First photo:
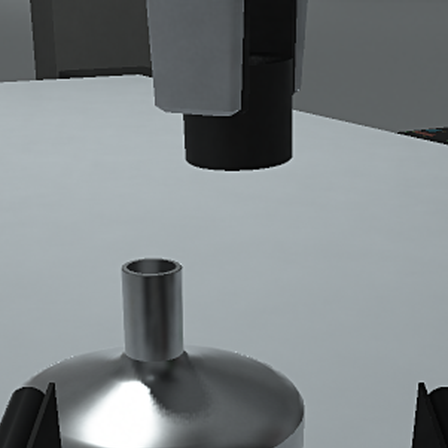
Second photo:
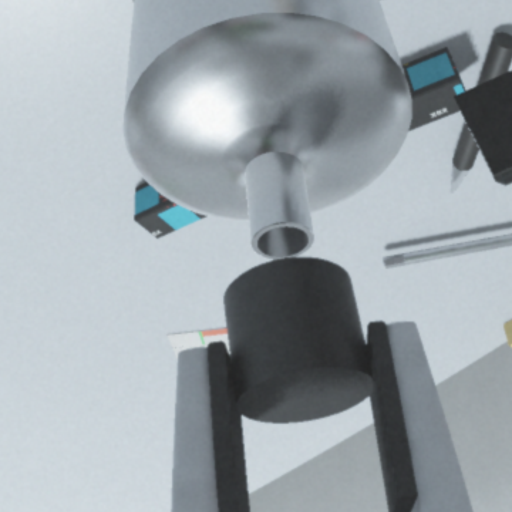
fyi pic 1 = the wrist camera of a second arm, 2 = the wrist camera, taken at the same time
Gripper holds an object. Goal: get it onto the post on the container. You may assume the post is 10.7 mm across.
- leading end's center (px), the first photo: [239, 158]
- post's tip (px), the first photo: [151, 266]
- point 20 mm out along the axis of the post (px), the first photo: [147, 150]
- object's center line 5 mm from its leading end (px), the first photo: [238, 127]
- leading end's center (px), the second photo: [287, 291]
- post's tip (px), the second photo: [283, 242]
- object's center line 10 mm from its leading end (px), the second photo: [299, 359]
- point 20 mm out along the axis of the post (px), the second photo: [296, 347]
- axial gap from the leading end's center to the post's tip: 19.9 mm
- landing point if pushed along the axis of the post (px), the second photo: [273, 178]
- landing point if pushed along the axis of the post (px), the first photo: [238, 277]
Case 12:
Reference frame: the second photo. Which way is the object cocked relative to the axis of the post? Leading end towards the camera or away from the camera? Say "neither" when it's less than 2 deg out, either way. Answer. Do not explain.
neither
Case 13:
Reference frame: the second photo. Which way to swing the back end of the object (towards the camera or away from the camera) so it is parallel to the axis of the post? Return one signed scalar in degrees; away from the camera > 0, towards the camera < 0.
-1.2
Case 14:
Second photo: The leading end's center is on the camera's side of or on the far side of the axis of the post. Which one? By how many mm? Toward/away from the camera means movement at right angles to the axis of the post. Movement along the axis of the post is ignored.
16.4 mm to the camera's side
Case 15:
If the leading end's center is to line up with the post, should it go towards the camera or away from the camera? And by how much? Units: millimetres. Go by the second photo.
16.4 mm away
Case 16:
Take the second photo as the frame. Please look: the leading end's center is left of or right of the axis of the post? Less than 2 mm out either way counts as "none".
none
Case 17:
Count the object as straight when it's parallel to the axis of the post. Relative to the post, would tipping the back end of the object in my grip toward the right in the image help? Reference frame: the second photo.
No
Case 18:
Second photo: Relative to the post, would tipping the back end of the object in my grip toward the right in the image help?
No
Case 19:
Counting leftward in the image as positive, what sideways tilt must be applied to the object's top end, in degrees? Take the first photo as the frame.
-2.1°
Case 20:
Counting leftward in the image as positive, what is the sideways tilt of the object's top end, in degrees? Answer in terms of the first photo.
2.1°
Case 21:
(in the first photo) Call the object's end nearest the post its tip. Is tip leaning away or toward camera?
away
